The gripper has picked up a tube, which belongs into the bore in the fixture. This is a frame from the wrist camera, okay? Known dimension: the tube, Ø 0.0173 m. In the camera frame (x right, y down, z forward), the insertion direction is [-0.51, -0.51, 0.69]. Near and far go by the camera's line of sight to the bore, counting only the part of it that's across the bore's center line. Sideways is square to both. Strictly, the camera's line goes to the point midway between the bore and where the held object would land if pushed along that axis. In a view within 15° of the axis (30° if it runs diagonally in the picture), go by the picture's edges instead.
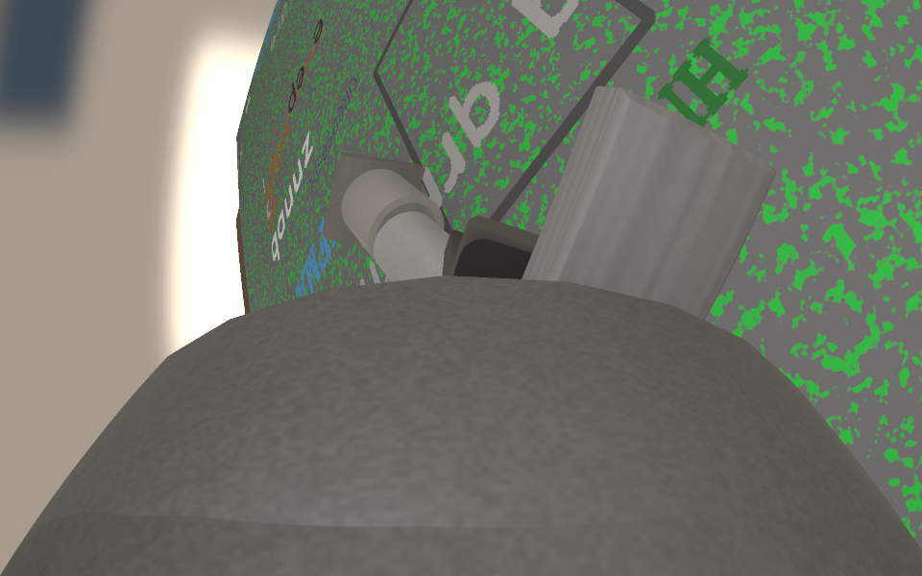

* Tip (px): (406, 243)
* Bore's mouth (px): (407, 234)
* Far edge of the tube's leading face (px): (424, 262)
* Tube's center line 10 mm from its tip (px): (424, 262)
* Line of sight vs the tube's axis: 37°
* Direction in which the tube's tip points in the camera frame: [-0.51, -0.51, 0.69]
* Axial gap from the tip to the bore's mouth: 6.8 mm
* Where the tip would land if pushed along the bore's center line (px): (394, 232)
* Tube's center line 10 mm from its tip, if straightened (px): (424, 262)
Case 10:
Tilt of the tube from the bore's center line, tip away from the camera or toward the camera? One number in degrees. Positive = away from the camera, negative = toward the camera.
0
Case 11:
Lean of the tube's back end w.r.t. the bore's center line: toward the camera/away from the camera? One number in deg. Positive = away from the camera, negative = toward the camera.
0
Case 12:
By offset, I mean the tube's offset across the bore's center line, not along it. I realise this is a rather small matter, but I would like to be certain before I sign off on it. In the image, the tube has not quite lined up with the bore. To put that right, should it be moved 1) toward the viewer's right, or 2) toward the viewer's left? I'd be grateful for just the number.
1
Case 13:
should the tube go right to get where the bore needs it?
yes
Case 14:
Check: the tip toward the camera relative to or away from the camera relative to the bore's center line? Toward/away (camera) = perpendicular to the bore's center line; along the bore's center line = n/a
Toward
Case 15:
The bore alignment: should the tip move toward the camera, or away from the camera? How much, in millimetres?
3.3 mm away
